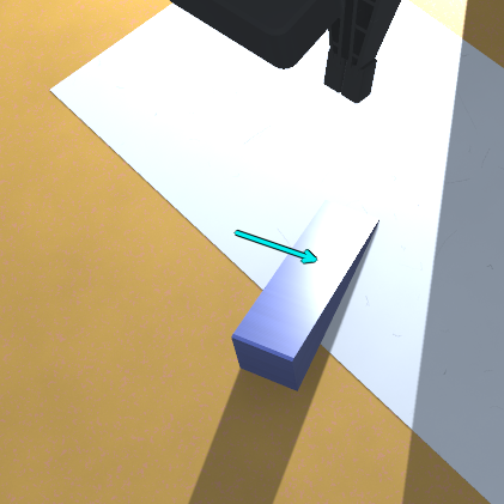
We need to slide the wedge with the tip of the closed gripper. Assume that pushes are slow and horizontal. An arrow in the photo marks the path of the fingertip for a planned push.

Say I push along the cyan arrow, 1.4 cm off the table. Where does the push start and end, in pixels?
From [236, 232] to [314, 259]

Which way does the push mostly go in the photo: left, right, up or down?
right

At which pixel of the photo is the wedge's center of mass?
[298, 305]

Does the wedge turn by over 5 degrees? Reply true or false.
true
